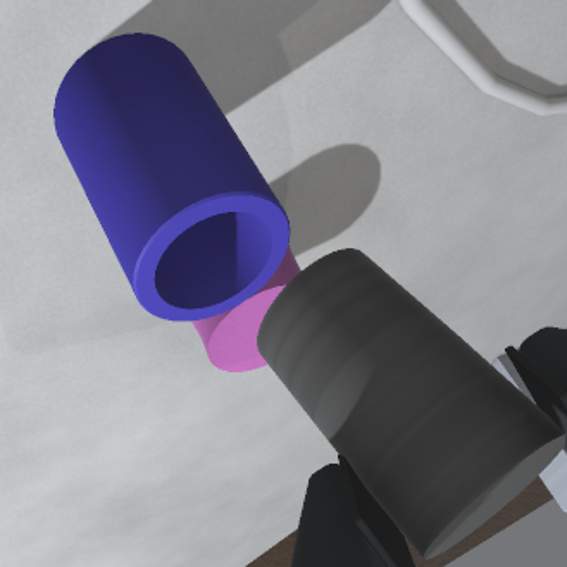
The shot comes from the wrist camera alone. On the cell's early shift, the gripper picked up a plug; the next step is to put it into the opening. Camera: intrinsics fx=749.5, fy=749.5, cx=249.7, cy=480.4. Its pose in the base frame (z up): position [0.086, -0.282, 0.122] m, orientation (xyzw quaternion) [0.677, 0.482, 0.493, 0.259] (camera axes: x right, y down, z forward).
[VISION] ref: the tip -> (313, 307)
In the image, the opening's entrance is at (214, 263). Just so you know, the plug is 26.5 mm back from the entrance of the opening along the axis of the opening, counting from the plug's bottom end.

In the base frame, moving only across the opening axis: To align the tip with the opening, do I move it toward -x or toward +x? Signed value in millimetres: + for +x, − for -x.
16.9

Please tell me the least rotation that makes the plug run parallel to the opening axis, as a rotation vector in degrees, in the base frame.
[11, 0, 0]

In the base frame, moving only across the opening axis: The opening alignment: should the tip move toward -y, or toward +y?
-y

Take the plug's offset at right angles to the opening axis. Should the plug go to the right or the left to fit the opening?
It should go to the left.

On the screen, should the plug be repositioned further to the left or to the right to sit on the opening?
It should be repositioned further to the left.

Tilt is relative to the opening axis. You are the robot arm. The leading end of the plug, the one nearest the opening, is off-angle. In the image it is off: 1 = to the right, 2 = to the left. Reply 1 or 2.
2

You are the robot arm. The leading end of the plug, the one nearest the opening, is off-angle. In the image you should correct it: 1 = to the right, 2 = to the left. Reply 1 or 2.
1

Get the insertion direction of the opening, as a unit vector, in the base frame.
[0.00, 0.00, -1.00]

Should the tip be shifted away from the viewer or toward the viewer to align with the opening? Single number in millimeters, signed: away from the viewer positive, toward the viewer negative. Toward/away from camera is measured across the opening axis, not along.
14.9

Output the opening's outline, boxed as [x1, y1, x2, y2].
[154, 211, 272, 308]

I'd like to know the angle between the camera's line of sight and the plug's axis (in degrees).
63°

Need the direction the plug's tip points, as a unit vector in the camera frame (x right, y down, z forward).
[-0.59, -0.73, 0.34]

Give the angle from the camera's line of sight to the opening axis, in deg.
52°

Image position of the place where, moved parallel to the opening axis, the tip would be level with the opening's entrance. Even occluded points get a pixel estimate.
(233, 176)
